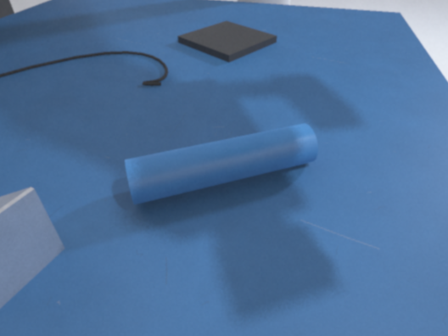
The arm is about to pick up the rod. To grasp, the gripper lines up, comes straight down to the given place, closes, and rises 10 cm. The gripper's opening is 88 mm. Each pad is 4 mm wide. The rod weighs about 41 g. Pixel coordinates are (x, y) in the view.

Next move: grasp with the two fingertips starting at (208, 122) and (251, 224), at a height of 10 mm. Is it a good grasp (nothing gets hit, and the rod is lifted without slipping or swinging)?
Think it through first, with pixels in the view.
Way in: clear.
The fingers overlap it by 14 mm from their tips.
Width at the pads: 23 mm
Once gripped, the pads press on it head-on.
Weight: about 41 g
Center of mass: (225, 160), 0 mm horizontally from the middle of where it's gripped
The pads can hold that.
Answer: Yes.
